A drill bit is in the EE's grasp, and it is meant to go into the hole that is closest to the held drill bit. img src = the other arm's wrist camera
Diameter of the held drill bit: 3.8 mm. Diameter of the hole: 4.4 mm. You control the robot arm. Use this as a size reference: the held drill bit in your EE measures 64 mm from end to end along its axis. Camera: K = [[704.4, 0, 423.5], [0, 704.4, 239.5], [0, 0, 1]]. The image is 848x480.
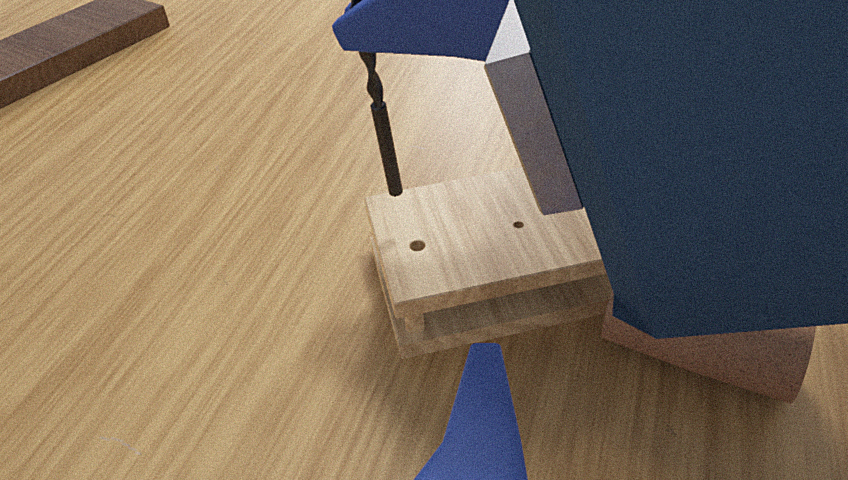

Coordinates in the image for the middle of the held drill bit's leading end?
(396, 192)
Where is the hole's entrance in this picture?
(417, 245)
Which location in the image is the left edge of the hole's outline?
(409, 246)
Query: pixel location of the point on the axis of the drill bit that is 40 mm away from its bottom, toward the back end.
(369, 63)
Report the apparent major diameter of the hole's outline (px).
16 px
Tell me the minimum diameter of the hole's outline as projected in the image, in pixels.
11 px
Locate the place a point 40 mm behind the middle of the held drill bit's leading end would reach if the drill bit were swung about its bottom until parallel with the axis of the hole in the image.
(379, 51)
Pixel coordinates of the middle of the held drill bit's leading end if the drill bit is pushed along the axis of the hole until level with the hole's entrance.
(401, 237)
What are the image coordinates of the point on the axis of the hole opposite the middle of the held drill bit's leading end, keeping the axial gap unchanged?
(413, 200)
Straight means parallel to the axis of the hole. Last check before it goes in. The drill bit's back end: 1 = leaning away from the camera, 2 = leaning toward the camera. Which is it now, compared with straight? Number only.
2
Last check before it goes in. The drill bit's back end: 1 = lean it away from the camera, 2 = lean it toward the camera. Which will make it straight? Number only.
1
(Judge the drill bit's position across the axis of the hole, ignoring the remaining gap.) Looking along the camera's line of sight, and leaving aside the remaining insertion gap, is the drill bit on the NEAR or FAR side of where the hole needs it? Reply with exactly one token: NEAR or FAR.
FAR
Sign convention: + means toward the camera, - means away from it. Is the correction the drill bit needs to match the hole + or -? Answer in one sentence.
The correction is +.
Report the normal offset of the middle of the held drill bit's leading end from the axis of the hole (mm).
6 mm
